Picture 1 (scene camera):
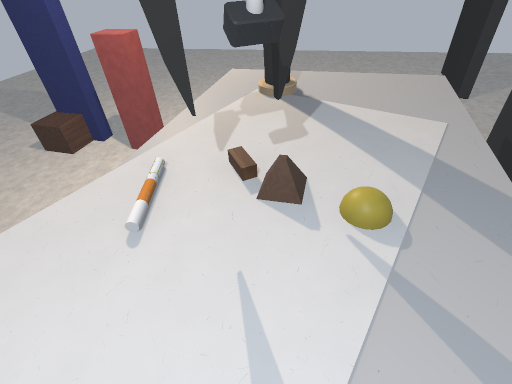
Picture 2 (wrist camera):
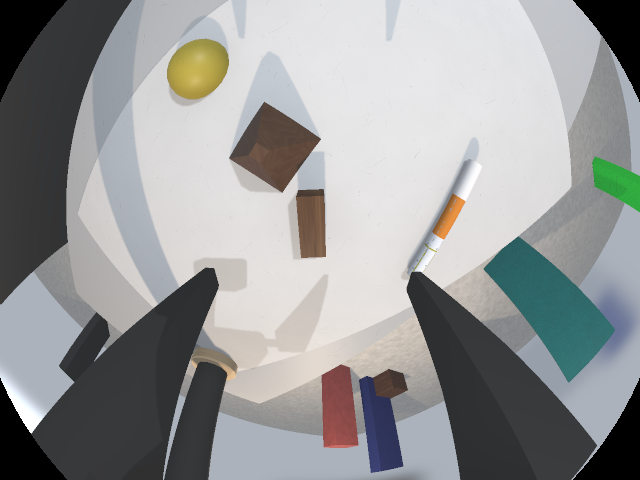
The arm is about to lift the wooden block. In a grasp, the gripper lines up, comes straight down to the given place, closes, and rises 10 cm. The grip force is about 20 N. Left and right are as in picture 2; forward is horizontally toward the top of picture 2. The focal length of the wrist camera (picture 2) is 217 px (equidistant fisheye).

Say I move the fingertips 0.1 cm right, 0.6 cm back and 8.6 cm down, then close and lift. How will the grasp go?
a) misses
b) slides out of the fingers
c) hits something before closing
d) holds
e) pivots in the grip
d

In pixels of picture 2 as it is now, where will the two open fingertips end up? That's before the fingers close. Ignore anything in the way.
(256, 224) and (375, 226)

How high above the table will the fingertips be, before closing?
1.5 cm
